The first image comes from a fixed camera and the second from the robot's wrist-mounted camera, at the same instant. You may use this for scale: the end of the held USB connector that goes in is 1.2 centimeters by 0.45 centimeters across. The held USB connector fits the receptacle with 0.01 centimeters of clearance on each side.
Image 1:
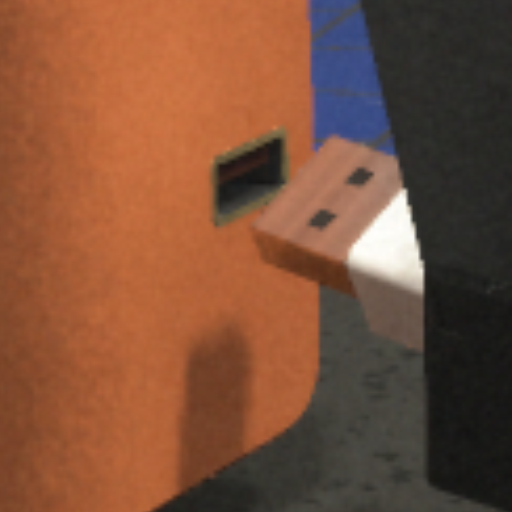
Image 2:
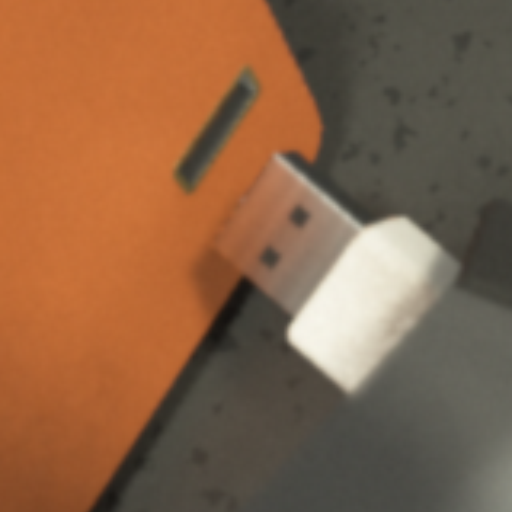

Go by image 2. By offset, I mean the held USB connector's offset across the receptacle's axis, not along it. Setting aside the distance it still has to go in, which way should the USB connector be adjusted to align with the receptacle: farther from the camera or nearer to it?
Farther
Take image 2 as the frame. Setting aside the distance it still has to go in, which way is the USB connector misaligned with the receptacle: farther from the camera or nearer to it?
Nearer
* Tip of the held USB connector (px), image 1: (296, 197)
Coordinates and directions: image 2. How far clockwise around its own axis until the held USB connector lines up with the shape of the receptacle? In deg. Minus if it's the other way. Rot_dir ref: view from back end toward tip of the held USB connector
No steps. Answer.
32.5
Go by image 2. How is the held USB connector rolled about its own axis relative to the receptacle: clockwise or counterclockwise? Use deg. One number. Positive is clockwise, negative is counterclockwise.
-32.5
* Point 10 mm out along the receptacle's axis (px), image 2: (303, 171)
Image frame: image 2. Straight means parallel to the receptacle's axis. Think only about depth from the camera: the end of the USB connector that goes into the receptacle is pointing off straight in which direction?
Toward the camera
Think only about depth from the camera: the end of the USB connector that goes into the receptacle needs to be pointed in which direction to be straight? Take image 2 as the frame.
Away from the camera
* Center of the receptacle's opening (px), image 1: (250, 176)
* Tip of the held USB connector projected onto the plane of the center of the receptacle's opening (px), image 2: (193, 166)
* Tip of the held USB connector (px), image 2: (252, 196)
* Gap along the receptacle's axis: 6.9 mm
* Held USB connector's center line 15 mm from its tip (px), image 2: (366, 294)
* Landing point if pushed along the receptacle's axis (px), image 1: (225, 189)
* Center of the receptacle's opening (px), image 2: (218, 129)
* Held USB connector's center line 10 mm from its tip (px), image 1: (387, 231)
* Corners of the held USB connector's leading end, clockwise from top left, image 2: (273, 151), (295, 147), (232, 238), (208, 245)
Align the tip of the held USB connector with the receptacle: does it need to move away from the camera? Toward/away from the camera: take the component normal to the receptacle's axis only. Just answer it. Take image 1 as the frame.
Yes
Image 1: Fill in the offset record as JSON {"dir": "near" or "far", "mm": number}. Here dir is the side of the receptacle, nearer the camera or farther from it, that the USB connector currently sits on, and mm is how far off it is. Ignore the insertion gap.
{"dir": "near", "mm": 4.3}
